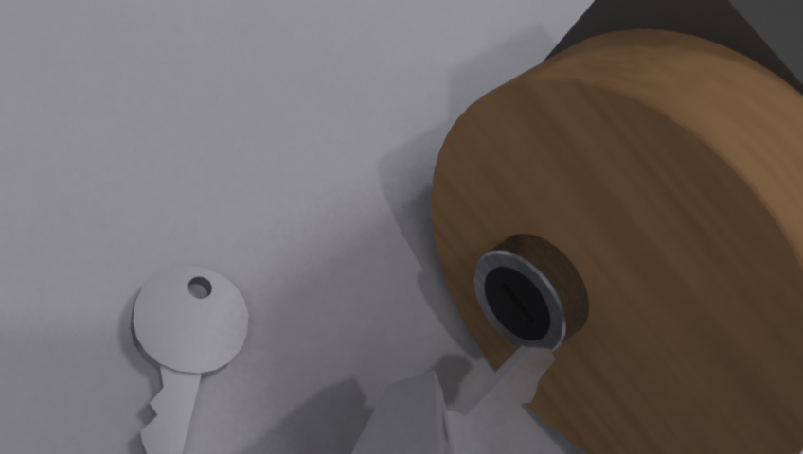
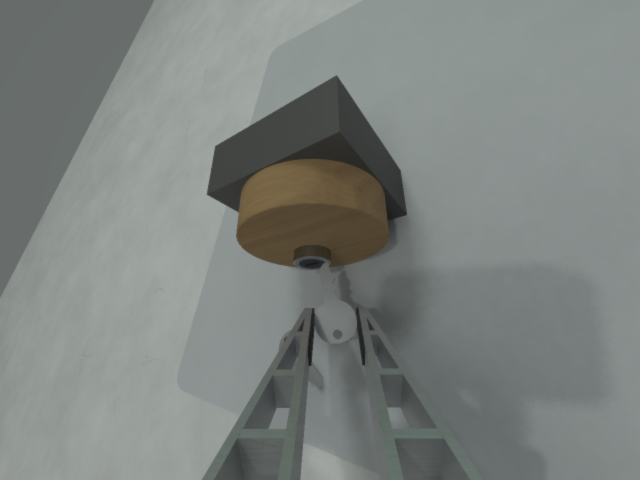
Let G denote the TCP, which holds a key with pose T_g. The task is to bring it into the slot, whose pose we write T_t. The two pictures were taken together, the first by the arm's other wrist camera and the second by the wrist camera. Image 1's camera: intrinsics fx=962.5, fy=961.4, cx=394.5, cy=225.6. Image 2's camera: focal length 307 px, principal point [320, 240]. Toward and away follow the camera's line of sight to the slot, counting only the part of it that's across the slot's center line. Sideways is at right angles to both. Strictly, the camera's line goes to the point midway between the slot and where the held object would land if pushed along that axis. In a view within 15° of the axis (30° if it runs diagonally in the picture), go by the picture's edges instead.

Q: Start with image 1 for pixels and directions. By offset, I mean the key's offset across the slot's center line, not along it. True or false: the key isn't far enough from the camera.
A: True
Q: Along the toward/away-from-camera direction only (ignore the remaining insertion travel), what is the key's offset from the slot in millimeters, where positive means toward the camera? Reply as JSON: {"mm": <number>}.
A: {"mm": 1.3}
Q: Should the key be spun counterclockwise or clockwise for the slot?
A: Counterclockwise
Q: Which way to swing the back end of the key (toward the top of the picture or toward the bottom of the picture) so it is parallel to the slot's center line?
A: up
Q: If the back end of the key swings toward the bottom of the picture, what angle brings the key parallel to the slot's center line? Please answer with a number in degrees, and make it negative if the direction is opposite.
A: -6
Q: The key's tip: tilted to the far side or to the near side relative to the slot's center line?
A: near side
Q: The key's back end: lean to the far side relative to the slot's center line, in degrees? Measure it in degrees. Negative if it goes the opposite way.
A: +5
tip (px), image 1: [547, 353]
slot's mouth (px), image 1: [516, 304]
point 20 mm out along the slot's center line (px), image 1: [429, 370]
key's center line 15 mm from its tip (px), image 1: [487, 417]
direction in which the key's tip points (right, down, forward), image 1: [0.67, -0.56, 0.49]
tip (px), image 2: [325, 263]
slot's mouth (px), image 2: [312, 263]
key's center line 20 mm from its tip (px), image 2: [332, 305]
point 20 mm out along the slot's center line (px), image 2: [312, 303]
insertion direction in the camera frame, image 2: [-0.01, -0.91, 0.42]
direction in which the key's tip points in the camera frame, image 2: [-0.15, -0.90, 0.40]
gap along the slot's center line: 2.3 mm
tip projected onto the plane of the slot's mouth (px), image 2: [325, 259]
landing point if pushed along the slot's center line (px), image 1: [556, 345]
